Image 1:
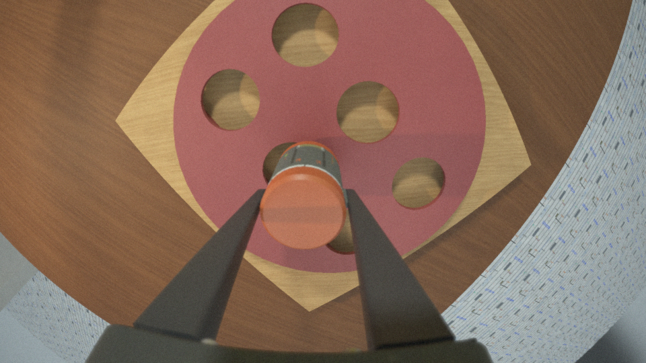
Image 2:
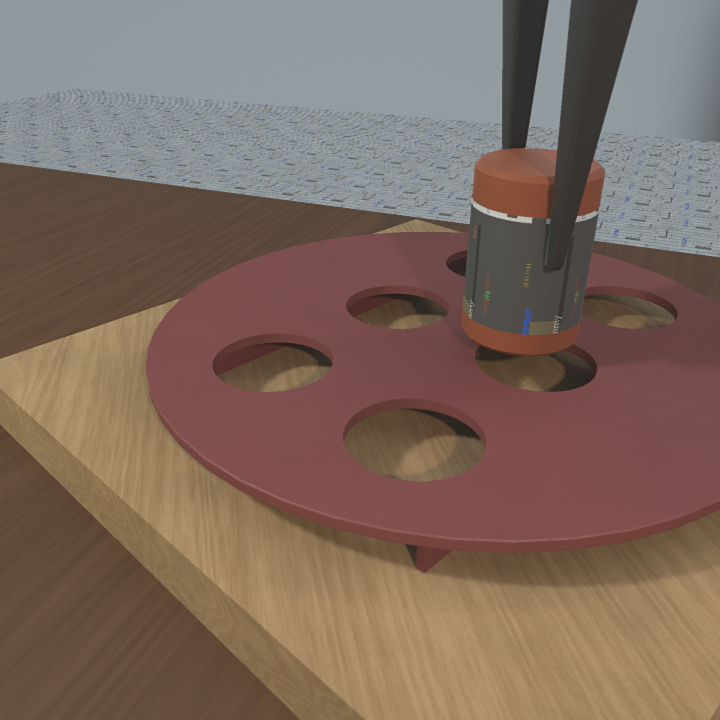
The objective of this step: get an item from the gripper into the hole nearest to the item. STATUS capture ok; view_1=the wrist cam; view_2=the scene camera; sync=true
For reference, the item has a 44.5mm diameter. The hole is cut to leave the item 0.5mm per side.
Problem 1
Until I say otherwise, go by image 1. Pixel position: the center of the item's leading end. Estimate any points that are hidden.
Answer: [308, 170]
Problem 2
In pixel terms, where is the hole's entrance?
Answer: [292, 171]
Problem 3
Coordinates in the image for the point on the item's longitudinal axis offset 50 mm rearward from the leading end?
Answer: [304, 202]
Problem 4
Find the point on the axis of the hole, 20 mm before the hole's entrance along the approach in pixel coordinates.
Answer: [289, 182]
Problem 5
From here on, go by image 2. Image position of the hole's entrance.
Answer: [535, 360]
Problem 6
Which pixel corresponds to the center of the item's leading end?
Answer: [518, 331]
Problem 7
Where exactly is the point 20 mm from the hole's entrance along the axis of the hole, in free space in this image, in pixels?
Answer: [542, 313]
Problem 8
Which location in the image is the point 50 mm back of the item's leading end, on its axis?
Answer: [534, 206]
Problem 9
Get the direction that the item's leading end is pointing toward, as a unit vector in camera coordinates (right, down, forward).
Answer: [-0.01, 0.87, 0.48]
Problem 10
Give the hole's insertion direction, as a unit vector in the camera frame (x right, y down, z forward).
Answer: [-0.01, 0.87, 0.48]
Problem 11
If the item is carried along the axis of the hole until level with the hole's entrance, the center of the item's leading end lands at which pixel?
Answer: [516, 345]
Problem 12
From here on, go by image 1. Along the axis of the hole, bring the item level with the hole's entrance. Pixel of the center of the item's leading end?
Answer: [309, 167]
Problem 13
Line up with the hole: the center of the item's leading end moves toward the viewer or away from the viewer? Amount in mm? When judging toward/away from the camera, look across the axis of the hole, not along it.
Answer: Away, 6.1 mm
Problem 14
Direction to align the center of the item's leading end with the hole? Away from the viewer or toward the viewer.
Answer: Away
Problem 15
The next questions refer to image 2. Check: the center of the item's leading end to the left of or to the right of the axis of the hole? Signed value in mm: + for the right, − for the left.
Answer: -7.7
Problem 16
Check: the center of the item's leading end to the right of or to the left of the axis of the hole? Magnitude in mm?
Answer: Left, 7.7 mm
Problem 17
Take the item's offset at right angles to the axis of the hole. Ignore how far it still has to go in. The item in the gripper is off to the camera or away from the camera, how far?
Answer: Away from the camera, 10.4 mm.
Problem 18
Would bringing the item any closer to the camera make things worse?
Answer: No
